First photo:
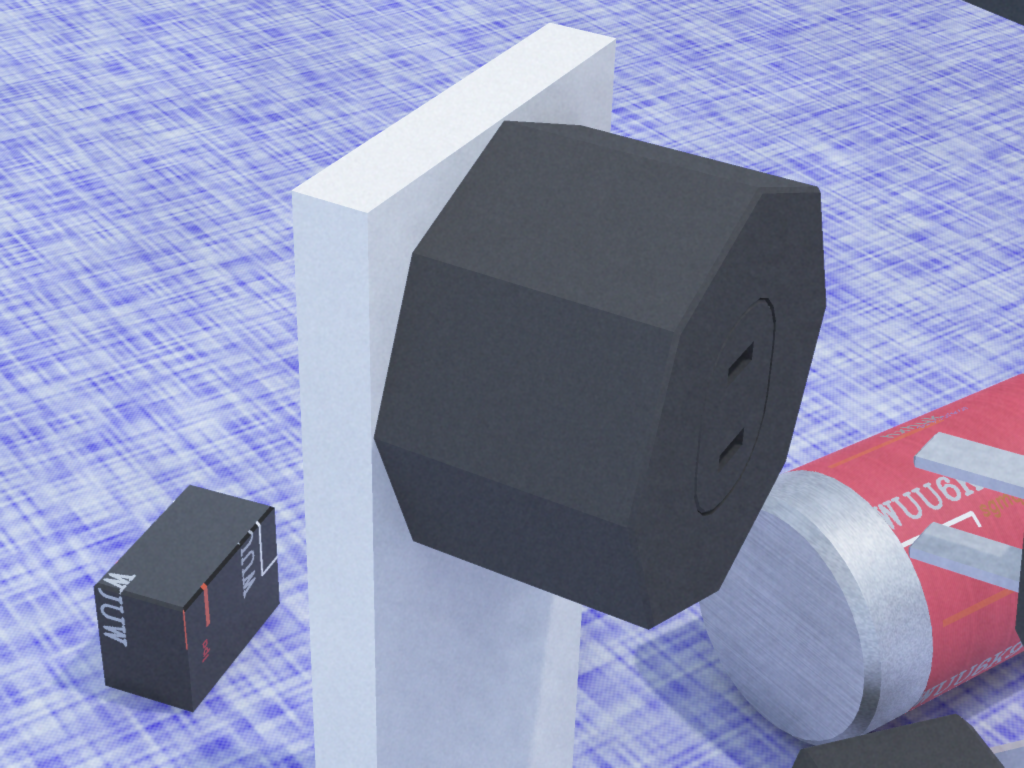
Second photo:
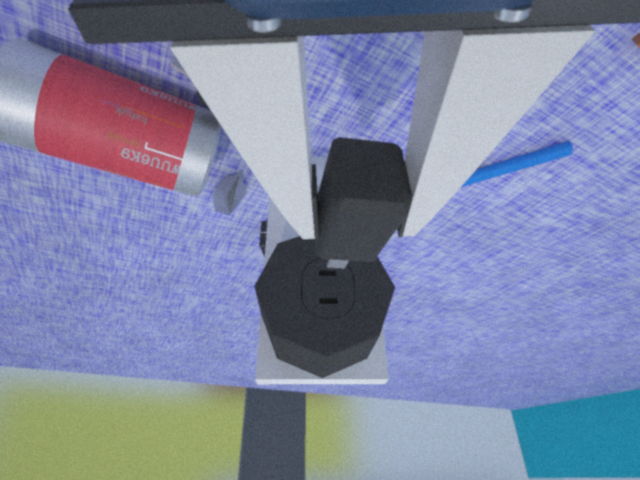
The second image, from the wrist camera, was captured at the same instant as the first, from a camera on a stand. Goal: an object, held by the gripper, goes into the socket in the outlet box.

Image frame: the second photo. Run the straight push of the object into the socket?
No. Tilt the object's rear end 7° left and 5° away from the camera, pivoting on its leading end. Shift the object 0.7 mm left and 3.1 mm toward the camera. Then push it straight in.
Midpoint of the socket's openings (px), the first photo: (735, 407)
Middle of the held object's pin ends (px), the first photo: (921, 494)
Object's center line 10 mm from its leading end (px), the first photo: (1001, 518)
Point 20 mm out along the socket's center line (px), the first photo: (889, 456)
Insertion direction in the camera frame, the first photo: [-0.87, -0.29, 0.40]
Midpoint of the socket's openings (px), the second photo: (328, 286)
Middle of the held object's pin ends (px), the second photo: (335, 250)
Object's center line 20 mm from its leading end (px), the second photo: (347, 224)
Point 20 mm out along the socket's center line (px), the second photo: (331, 263)
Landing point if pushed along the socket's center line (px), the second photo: (330, 280)
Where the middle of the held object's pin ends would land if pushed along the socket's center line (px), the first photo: (729, 432)
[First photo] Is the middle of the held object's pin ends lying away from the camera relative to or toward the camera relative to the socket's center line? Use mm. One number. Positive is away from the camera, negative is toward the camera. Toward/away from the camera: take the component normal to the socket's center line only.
0.7
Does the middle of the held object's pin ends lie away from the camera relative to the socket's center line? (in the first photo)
Yes
